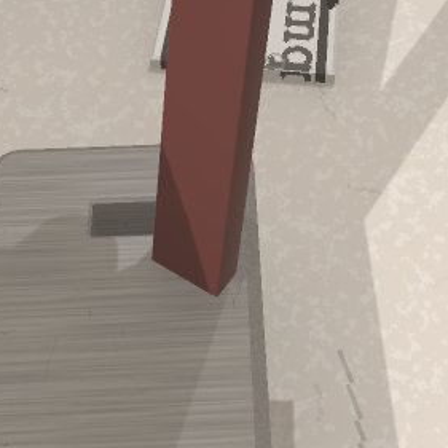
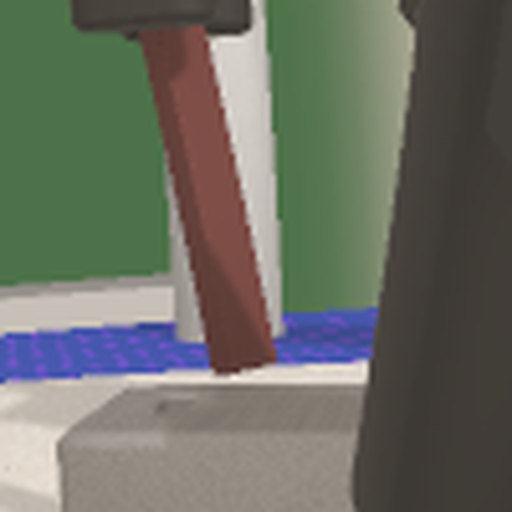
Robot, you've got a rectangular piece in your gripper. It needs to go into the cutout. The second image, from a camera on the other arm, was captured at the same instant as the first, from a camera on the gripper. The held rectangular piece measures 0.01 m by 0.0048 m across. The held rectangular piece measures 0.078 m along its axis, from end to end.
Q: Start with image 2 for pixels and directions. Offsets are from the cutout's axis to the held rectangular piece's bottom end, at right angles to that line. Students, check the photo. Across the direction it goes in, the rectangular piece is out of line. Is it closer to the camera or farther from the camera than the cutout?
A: Farther
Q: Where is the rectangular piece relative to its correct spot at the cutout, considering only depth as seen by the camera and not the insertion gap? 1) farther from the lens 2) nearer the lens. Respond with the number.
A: 1
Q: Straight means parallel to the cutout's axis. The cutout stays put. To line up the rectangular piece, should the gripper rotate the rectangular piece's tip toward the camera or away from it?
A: Rotate the tip 8° away from the camera.
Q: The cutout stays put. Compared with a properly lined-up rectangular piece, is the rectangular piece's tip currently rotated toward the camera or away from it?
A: The tip is rotated 8° toward the camera.
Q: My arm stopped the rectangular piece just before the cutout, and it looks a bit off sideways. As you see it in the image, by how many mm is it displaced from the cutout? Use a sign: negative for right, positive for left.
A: -11.2 mm
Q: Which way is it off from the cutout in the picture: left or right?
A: Right
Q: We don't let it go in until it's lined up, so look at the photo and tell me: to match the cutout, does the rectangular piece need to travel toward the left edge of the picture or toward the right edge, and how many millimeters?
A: Toward the left edge, 11.2 mm
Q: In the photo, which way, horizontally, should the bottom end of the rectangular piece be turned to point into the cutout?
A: Left
